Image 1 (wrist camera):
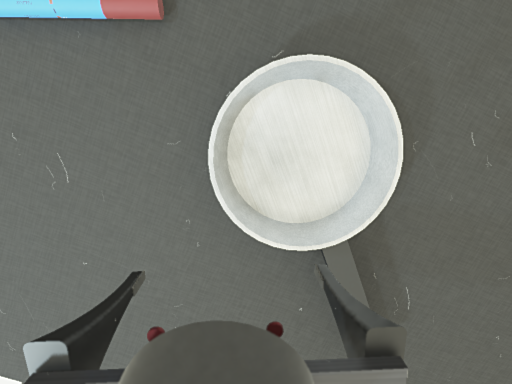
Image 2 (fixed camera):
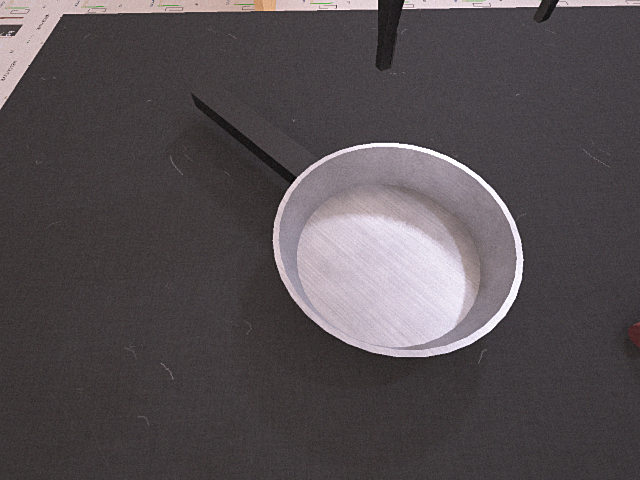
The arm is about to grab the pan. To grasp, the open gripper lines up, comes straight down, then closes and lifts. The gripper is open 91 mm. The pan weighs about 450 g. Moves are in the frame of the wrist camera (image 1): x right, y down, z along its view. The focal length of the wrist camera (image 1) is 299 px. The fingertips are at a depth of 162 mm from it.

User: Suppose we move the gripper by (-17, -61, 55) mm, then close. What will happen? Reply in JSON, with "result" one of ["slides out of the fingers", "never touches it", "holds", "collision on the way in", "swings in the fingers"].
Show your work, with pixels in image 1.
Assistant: Open fingertips: (149, 168) and (276, 165)
Their height above the table: 40 mm
Way in: clear.
Between the pads: nothing. They close 6 mm short of it.
Answer: {"result": "never touches it"}

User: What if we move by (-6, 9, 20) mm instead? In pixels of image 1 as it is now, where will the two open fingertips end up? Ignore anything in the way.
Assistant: (148, 280) and (298, 274)

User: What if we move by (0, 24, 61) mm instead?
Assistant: (175, 284) and (298, 279)

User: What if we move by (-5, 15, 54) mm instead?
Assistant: (166, 275) and (293, 270)

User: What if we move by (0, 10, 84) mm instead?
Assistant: (183, 258) and (294, 254)
